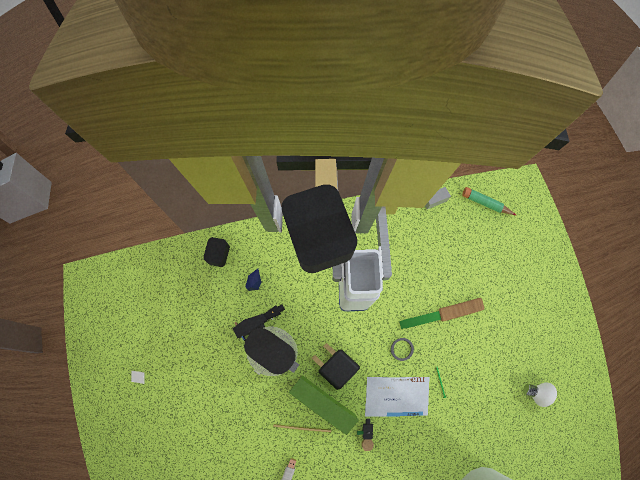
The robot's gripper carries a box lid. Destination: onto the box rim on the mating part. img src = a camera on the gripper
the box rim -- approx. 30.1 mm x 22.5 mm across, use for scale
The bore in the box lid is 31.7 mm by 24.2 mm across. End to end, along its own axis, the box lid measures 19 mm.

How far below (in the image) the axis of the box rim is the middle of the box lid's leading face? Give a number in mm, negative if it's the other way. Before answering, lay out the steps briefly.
Leading end at [319, 235], box rim at [365, 271]
Gap along the axis ≈ 52.8 mm
Pushed straight on, it lands at [319, 262]
Its miss has a component of 9.3 px toward the top of the picture
Scale that way ≈ 1.46 px/mm
Offset = 9.3 / 1.46 = 6.4 mm
Answer: -6.4
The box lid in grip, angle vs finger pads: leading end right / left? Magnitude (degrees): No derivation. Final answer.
0°
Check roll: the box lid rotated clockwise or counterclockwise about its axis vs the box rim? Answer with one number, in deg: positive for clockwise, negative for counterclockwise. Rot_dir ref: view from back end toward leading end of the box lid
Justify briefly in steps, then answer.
Across its leading end, its midline runs from [292, 244] to [344, 226]
Matched to the box rim, that would run from [291, 235] to [346, 234]
So it's rolled about 18° counterclockwise
Answer: -18
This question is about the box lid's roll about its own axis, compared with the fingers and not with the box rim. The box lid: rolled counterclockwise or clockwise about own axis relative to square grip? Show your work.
Across its leading end, its midline runs from [292, 244] to [344, 226]
Square in the fingers, that would run from [291, 234] to [346, 235]
So it's rolled about 21° counterclockwise
Answer: Counterclockwise
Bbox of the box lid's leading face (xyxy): [282, 196, 357, 276]
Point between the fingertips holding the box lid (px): [317, 222]
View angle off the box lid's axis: 16°
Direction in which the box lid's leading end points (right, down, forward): [-0.01, 0.27, 0.96]
